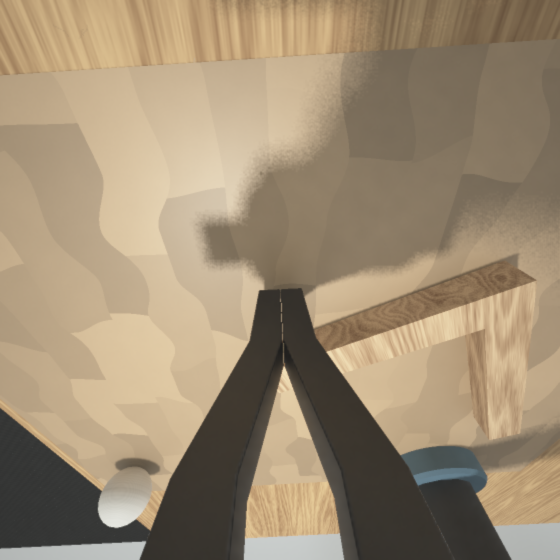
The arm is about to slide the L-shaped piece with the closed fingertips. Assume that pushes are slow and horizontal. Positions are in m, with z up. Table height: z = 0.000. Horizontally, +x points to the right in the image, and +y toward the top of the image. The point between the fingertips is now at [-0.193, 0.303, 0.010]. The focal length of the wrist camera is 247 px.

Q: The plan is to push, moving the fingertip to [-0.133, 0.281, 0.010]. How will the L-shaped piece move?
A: It slides along with almost no turn.
